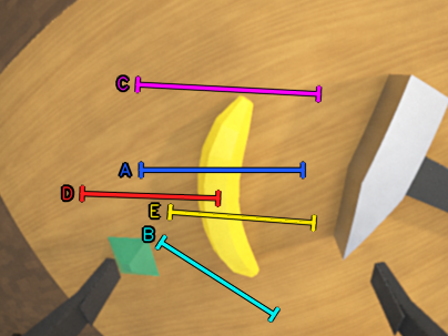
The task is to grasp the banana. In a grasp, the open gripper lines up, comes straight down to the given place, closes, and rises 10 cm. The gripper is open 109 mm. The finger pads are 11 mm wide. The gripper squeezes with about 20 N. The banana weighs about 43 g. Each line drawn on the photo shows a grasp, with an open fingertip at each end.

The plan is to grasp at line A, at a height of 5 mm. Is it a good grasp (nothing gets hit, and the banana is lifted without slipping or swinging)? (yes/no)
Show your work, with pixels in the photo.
Open fingertips: [141, 169] and [302, 170]
Way in: clear.
The fingers overlap it by 18 mm from their tips.
Width at the pads: 27 mm
Once gripped, the pads press on it about 5° from head-on.
Weight: about 43 g
Center of mass: [225, 202], 19 mm horizontally from the middle of where it's gripped
The pads can hold that.
Answer: yes
